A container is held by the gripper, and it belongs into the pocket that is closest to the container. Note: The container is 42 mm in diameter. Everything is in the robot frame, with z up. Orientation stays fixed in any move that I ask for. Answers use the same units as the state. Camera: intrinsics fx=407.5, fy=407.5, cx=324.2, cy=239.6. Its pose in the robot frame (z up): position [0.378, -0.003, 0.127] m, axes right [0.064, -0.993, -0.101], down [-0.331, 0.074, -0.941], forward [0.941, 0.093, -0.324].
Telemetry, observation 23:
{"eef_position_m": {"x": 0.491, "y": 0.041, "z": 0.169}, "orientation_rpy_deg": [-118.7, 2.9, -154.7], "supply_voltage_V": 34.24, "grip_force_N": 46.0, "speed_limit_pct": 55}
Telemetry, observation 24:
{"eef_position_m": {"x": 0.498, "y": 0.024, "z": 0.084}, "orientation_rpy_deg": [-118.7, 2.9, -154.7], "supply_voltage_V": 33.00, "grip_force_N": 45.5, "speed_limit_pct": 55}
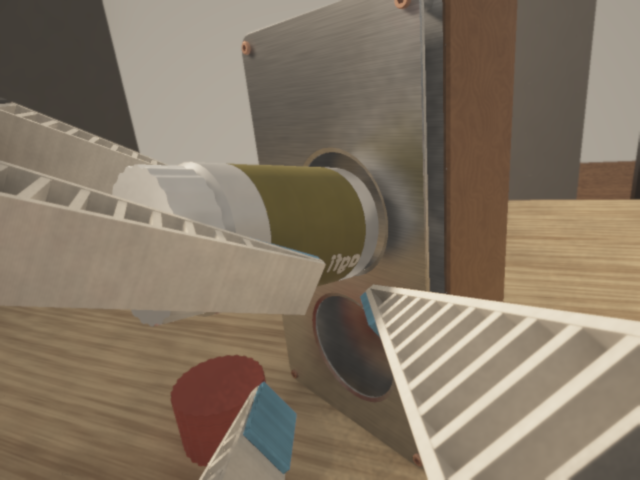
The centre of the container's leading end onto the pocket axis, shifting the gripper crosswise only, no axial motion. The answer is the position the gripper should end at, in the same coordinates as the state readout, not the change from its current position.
{"x": 0.503, "y": 0.029, "z": 0.085}
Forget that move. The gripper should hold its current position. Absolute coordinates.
{"x": 0.498, "y": 0.024, "z": 0.084}
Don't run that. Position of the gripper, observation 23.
{"x": 0.491, "y": 0.041, "z": 0.169}
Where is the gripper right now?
{"x": 0.498, "y": 0.024, "z": 0.084}
